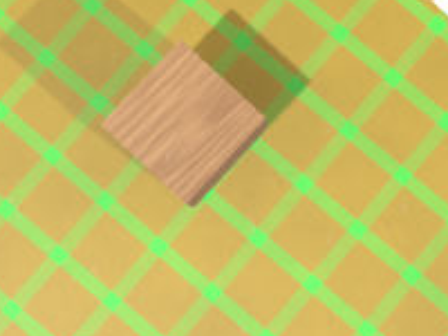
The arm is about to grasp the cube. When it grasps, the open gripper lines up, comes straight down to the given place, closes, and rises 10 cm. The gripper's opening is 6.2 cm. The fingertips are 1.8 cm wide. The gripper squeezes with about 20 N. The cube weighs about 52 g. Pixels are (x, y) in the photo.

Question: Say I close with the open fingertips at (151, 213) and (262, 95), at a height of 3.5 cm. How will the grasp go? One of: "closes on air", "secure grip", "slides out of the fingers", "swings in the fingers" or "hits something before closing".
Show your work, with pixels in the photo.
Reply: Way in: clear.
The fingers overlap it by 0.9 cm from their tips.
Width at the pads: 4.4 cm
Once gripped, the pads press on it head-on.
Weight: about 52 g
Center of mass: (187, 126), 1.6 cm horizontally from the middle of where it's gripped
The pads can hold that.
Answer: secure grip
